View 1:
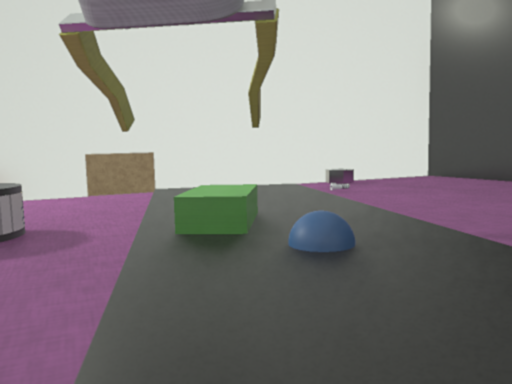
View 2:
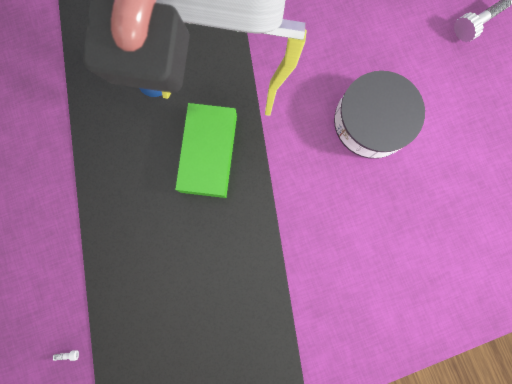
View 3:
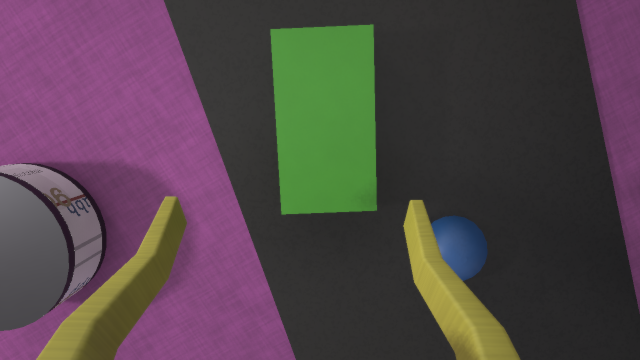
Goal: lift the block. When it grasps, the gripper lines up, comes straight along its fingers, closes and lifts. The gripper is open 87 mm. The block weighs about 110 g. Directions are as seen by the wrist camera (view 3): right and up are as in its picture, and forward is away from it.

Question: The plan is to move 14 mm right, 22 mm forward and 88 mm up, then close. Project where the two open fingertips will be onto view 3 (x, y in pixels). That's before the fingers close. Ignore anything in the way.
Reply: [231, 10] and [426, 13]

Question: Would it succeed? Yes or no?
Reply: No

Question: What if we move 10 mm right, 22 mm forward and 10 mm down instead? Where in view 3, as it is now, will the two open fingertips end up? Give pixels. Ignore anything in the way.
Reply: [222, 229] and [417, 231]

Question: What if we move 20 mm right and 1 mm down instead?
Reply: [233, 212] and [457, 215]
